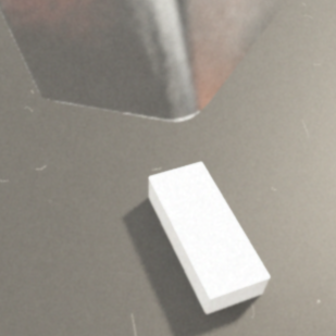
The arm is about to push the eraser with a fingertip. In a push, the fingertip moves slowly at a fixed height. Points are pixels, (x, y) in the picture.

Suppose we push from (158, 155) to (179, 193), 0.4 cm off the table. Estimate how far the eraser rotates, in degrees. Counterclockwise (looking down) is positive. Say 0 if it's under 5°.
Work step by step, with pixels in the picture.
In the picture, it goes mostly down.
The center of mass is at (203, 233).
The push's line passes through the center of mass.
Pushing down, through the center of mass, slides it with almost no turn.
Answer: 0
